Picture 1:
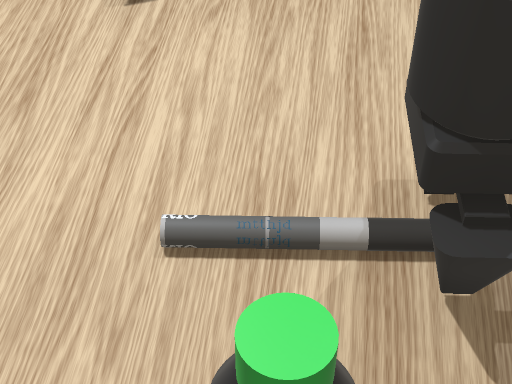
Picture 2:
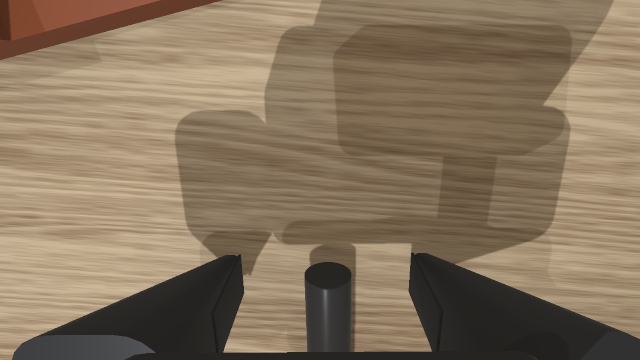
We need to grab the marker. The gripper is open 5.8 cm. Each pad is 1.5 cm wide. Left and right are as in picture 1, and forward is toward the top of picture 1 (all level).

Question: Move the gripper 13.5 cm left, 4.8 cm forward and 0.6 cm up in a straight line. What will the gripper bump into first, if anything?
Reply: The marker
